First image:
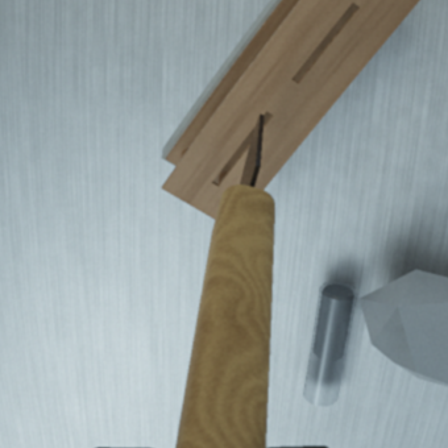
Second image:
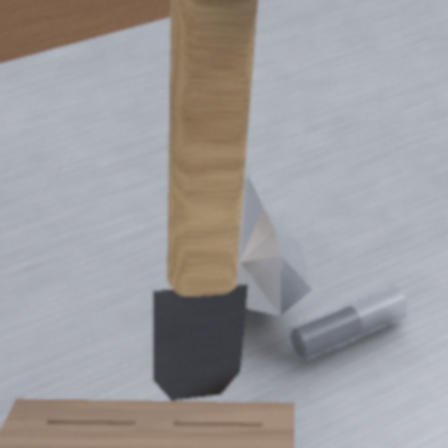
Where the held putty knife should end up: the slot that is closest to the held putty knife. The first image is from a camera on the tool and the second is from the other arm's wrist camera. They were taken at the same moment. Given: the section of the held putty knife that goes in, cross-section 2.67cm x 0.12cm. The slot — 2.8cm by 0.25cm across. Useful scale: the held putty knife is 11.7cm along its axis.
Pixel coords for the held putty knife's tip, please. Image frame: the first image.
[250, 145]
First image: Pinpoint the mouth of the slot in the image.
[241, 149]
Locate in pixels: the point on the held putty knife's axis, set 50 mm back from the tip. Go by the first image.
[239, 251]
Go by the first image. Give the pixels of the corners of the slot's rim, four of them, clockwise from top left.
[266, 110], [273, 115], [218, 186], [211, 182]
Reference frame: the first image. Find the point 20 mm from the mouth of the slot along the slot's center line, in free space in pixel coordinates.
[245, 179]
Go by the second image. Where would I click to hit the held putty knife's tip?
[196, 397]
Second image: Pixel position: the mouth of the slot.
[217, 424]
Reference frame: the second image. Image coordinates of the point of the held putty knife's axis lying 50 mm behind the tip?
[203, 240]
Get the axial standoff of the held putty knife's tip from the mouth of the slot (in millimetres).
10.7 mm
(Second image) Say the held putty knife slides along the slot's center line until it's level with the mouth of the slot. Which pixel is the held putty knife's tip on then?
[198, 426]
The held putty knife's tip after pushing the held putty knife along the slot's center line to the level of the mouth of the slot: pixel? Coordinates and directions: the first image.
[248, 131]
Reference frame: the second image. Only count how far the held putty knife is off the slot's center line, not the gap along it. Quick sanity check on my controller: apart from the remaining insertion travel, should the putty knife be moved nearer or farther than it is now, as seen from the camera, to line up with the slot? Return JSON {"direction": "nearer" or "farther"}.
{"direction": "farther"}
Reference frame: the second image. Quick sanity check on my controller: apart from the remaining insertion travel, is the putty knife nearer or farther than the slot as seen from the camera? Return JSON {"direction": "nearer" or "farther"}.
{"direction": "nearer"}
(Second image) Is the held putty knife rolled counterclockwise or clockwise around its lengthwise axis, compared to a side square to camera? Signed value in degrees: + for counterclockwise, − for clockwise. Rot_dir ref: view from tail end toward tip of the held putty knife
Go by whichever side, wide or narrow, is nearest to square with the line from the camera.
+18
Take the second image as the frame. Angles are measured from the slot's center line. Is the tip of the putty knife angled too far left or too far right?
Too far left
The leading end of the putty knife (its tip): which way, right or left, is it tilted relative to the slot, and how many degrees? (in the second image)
Left, 6°
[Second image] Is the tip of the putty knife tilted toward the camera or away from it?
away
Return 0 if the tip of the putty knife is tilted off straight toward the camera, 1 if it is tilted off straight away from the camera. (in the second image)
1
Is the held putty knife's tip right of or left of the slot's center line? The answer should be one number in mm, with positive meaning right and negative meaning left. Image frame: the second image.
-6.0
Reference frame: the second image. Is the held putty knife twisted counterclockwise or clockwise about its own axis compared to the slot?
counterclockwise
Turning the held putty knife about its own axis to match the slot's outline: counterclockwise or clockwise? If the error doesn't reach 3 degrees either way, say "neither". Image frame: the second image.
clockwise
